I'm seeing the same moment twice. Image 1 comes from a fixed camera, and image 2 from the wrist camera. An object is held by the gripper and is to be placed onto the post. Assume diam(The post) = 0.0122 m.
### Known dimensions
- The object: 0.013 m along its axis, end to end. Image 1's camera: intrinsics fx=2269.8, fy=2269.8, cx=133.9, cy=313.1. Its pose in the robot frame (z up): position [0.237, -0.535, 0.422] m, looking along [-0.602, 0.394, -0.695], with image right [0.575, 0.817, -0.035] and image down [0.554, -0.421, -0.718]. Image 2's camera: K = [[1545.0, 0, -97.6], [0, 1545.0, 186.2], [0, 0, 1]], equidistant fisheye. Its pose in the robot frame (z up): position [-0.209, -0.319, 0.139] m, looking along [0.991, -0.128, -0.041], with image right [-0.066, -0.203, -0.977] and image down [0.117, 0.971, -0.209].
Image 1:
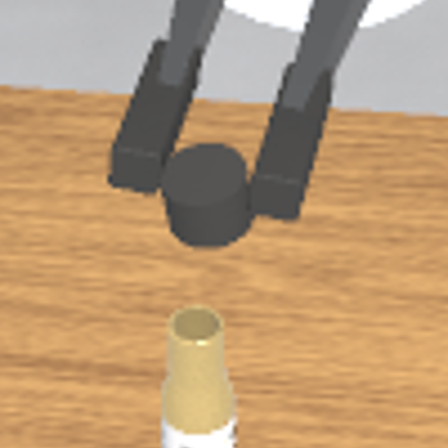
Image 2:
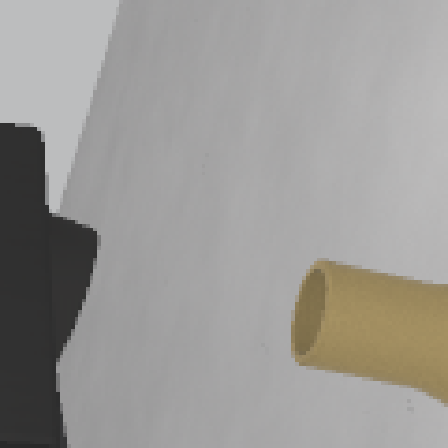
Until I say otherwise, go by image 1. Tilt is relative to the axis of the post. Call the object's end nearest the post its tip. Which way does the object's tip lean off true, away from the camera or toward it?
Away
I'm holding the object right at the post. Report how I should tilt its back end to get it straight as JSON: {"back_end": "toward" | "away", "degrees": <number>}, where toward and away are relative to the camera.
{"back_end": "away", "degrees": 4}
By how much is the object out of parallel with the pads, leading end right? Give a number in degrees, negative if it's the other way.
11
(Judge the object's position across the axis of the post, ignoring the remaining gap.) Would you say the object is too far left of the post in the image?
No
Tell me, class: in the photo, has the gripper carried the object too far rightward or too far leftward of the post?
It has carried it too far rightward.
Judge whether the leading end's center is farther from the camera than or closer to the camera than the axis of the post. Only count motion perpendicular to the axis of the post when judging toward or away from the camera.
Farther
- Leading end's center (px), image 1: (212, 218)
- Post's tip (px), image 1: (195, 324)
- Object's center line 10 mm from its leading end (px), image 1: (205, 183)
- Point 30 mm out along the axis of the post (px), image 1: (193, 218)
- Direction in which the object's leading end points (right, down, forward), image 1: [0.16, 0.66, 0.73]
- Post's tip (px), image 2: (309, 312)
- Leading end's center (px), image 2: (67, 307)
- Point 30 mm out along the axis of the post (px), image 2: (51, 257)
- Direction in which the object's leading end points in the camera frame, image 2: [0.94, 0.35, 0.04]
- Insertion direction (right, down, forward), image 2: [0.98, 0.21, 0.04]
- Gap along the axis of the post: 27.3 mm
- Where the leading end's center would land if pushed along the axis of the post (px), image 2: (302, 355)
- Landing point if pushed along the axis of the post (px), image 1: (213, 313)
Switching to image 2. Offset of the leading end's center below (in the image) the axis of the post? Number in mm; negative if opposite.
4.9
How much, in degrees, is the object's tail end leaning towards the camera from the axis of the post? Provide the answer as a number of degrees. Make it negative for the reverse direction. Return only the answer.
0
